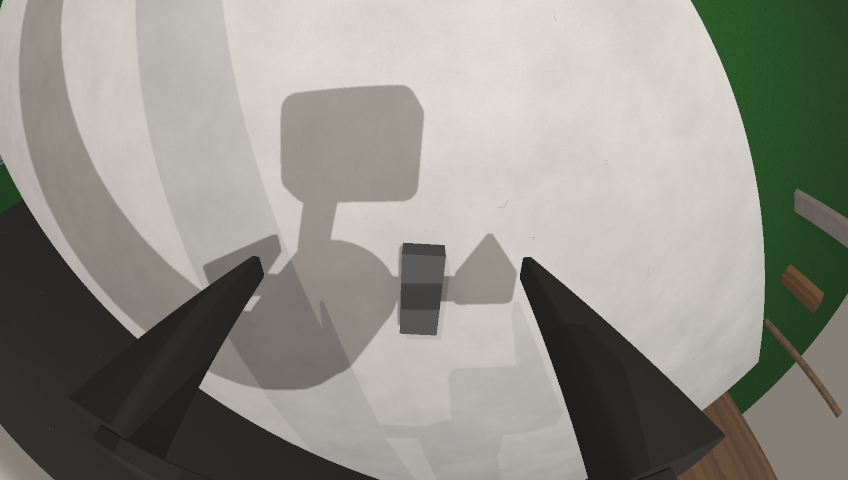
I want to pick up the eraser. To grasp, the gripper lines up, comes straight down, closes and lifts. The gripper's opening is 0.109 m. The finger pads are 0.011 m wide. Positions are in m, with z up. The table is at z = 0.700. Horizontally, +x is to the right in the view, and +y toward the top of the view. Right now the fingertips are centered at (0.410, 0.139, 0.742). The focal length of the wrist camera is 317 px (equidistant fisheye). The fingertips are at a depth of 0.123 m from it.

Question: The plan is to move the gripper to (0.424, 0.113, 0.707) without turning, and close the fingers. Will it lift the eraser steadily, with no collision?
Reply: Yes.
